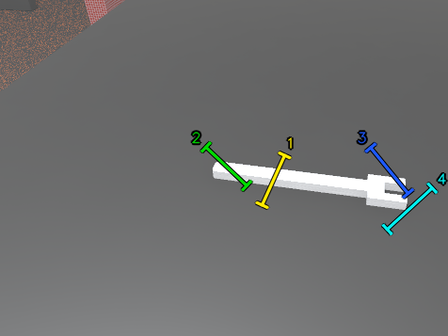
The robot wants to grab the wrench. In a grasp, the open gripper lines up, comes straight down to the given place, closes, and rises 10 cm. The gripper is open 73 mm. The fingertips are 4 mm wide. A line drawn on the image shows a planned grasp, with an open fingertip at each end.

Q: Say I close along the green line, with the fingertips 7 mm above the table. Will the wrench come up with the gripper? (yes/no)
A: no
